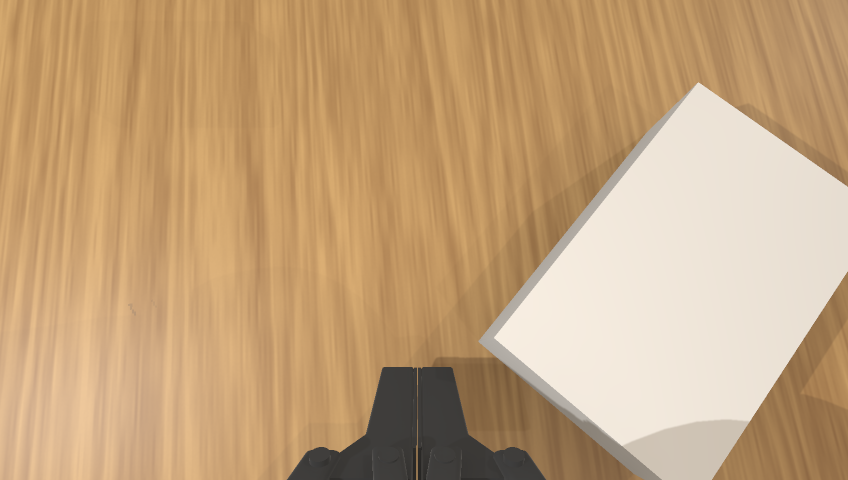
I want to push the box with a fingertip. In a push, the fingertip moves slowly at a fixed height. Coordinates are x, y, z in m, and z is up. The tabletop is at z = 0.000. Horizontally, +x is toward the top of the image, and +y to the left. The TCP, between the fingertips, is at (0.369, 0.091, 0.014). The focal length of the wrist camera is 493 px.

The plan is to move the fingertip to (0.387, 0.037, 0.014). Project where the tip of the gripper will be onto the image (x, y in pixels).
(590, 333)

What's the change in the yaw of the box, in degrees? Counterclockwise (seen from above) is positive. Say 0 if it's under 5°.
0

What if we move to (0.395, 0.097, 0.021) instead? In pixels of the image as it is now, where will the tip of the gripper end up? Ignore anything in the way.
(399, 305)

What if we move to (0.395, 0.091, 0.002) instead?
(417, 310)

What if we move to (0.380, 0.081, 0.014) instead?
(450, 356)
